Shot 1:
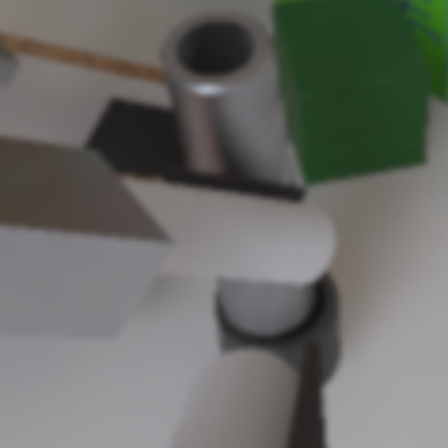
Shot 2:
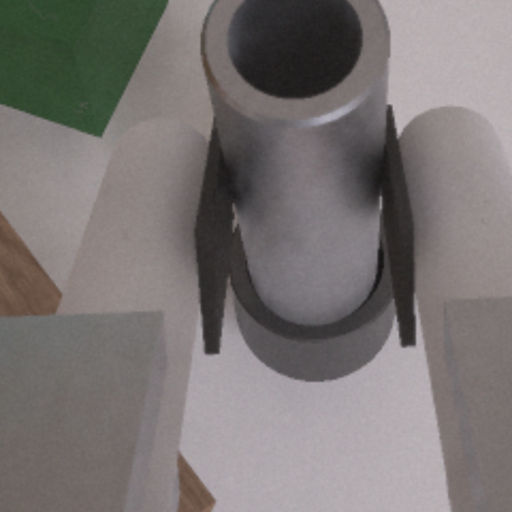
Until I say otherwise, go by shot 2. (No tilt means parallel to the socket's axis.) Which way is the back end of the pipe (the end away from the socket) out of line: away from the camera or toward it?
Toward it

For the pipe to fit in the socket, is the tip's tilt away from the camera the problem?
Yes

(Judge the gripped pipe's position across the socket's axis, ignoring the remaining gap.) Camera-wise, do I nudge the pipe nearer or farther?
farther

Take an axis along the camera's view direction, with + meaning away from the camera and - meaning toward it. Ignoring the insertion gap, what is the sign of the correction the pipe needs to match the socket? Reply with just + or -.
+
